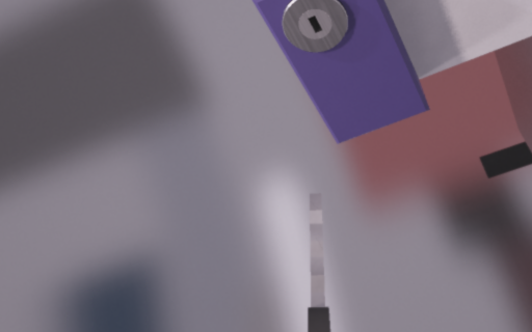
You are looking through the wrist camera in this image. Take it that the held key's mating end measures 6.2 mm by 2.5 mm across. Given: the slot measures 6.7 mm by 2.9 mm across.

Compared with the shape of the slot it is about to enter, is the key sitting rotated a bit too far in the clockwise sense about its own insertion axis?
Yes
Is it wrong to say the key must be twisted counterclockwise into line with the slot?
No
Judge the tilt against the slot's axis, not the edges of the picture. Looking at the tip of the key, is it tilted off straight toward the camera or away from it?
Toward
